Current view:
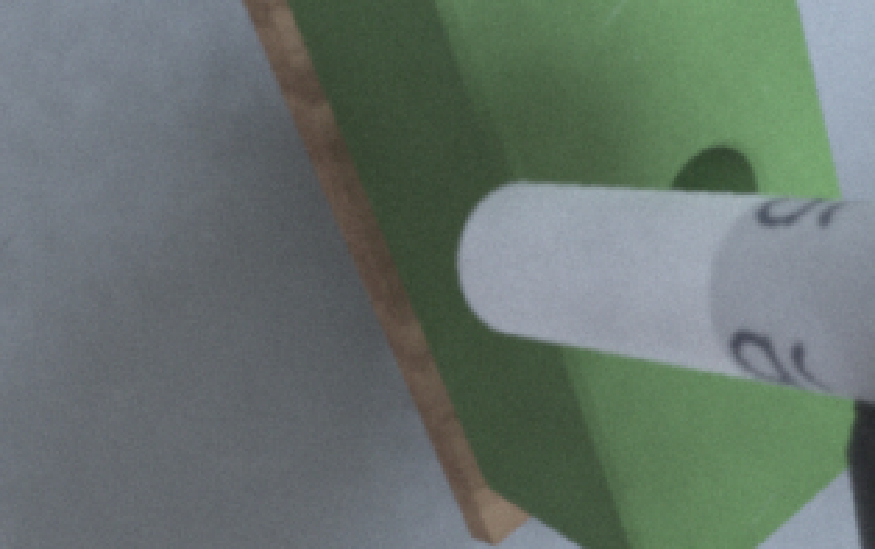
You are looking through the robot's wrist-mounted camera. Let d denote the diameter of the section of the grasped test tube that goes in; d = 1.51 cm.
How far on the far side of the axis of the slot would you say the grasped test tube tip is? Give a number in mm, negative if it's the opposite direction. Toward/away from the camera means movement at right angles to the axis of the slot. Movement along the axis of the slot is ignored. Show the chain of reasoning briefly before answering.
Tip at [515, 257], slot at [715, 214]
Gap along the axis ≈ 9.2 mm
Pushed straight in, it lands at [461, 233]
Its miss has a component of 227.6 px closer to the camera
Scale that way ≈ 6.5 px/mm
Offset = 227.6 / 6.5 = 35.0 mm
So: -35.0
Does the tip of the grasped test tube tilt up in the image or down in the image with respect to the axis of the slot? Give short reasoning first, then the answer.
Tip at [515, 257]
30 mm back along its center line: [721, 282]
If it were straight, that would be at [728, 353]
The difference has a component of 63.2 px up in the image
At about 11.73 px/mm, that's 63.2 / 11.73 = 5.4 mm
Its rear end leans asin(5.4 / 30) = 10° that way, so its tip points down in the image
So: Down
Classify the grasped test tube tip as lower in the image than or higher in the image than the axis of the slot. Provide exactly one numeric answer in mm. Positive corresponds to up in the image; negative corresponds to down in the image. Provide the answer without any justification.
-12.3
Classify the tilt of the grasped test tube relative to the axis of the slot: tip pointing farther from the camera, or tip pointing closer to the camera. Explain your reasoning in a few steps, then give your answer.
Tip at [515, 257]
30 mm back along its center line: [721, 282]
If it were straight, that would be at [728, 353]
The difference has a component of 26.6 px closer to the camera
At about 7.77 px/mm, that's 26.6 / 7.77 = 3.4 mm
Its rear end leans asin(3.4 / 30) = 7° that way, so its tip points farther from the camera
So: Farther
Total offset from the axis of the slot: 37.1 mm
